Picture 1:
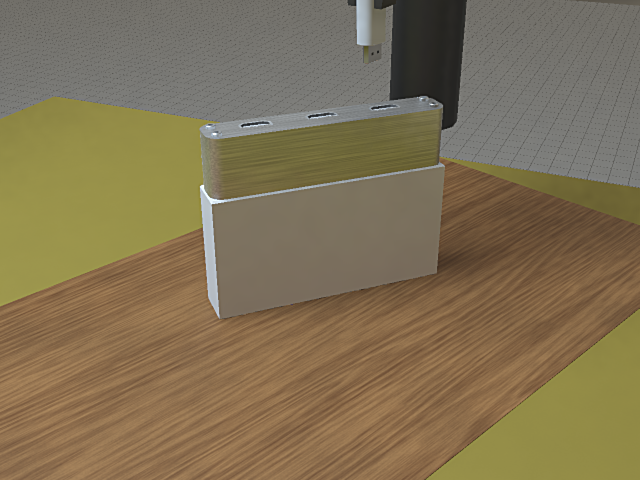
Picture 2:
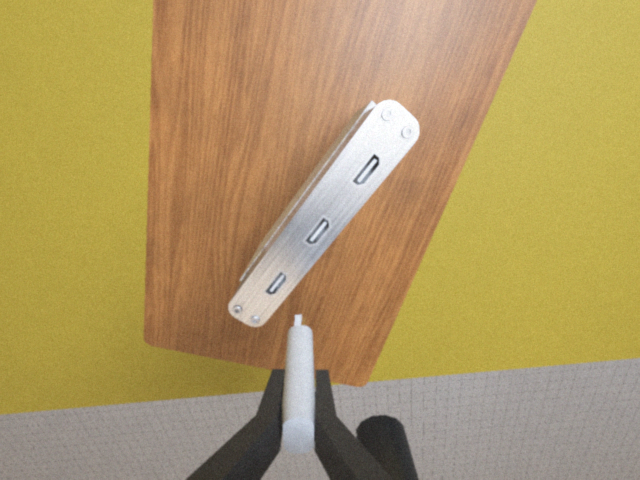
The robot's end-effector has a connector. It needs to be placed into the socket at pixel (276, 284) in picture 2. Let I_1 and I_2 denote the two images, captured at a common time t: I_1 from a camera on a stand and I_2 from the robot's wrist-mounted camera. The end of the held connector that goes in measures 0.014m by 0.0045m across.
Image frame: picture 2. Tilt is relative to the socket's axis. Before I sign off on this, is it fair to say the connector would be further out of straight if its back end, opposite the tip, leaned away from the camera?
Yes
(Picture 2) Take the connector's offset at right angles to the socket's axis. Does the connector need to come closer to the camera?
Yes.
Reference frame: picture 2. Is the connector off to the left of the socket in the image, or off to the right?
It's off to the right.
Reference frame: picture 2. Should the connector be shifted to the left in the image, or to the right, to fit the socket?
It should be shifted to the left.
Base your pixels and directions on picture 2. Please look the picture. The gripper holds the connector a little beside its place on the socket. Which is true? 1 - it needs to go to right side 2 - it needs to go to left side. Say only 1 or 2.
2
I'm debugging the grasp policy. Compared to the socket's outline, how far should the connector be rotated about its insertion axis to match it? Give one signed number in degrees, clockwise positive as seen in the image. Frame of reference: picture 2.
37°
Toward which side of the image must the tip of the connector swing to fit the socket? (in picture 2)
Right
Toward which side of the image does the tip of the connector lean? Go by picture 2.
Left
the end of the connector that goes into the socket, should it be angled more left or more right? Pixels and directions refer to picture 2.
right
